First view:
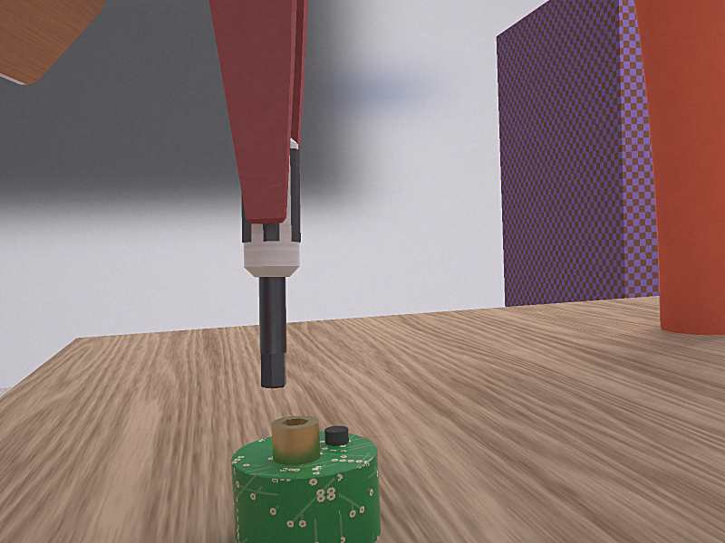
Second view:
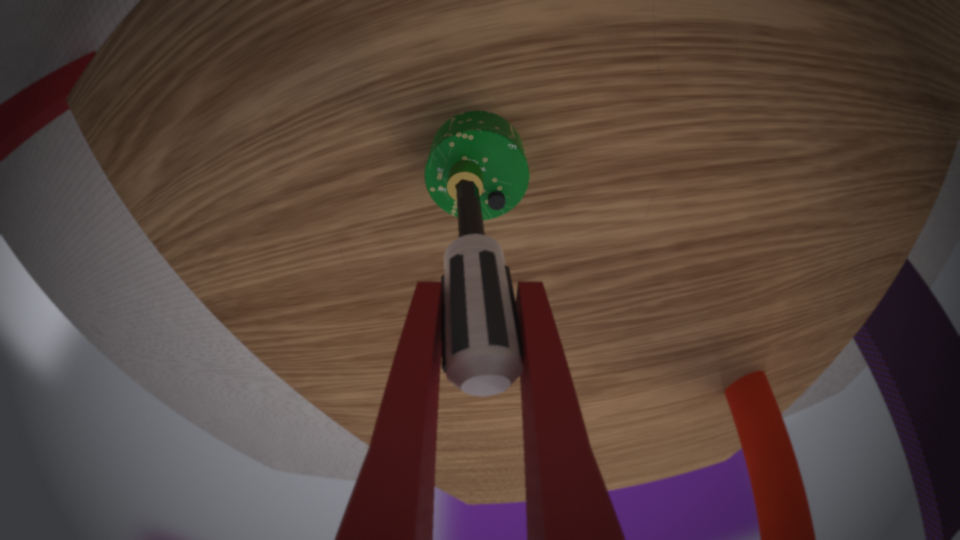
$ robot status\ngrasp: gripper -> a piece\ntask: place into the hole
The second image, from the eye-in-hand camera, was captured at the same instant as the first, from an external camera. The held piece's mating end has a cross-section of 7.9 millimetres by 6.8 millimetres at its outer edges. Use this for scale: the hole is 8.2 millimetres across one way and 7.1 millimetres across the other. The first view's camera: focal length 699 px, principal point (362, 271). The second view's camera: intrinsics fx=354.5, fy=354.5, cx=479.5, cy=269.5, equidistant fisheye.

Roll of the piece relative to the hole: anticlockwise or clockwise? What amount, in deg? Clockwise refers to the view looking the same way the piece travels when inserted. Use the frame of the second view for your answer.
Anticlockwise, 16°
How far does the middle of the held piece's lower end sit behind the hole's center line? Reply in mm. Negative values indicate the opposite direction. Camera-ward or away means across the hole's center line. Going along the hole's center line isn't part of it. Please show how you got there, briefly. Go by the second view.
The second view: tip at (467, 188), hole at (465, 187)
The first view: tip at (273, 386), hole at (295, 422)
Let g be the gap along the axis, d the offset away from the second view's camera, and s the offset to the right in the second view
s ≈ 0.9 mm
In the second view it looks 0.2 mm out along the axis: 0.51 g + 0.86 d - 0.01 s = 0.2
In the first view it looks 10.5 mm out along the axis: 0.96 g - 0.05 d + 0.26 s = 10.5
Solving: g = 10.4 mm, d = -5.9 mm
So: -5.9
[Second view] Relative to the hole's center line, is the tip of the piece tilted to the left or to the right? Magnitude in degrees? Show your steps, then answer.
Tip at (467, 188)
50 mm back along its center line: (477, 297)
If it were straight, that would be at (462, 294)
The difference has a component of 15.7 px to the right
At about 4.06 px/mm, that's 15.7 / 4.06 = 3.9 mm
Its tail end leans asin(3.9 / 50) = 4° that way, so its tip points to the left
So: Left, 4°
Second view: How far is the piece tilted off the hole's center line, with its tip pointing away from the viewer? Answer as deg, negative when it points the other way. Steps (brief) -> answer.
If it were straight, the piece would be seen about 31° from end-on
It's seen about 32° from end-on
Its tail end leans 32 - 31 = 1° away from the viewer, so its tip points toward the viewer
So: -1
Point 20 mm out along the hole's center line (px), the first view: (291, 354)
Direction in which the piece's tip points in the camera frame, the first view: [0.02, 1.00, -0.02]
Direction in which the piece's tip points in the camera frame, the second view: [-0.08, -0.71, 0.70]
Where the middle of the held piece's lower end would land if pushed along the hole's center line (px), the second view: (468, 174)
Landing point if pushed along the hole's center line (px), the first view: (275, 421)
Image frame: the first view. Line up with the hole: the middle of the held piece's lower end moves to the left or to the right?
Right
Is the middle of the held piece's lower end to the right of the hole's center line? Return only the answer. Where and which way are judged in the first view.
No
